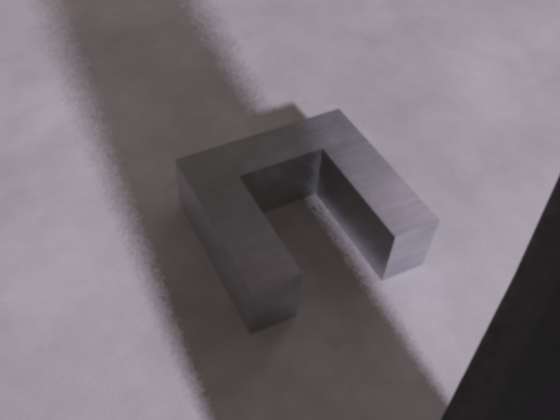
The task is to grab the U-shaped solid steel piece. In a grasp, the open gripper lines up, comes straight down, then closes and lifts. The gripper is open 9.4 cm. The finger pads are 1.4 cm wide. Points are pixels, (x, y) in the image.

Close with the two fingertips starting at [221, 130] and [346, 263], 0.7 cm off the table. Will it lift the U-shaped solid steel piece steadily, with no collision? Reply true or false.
true
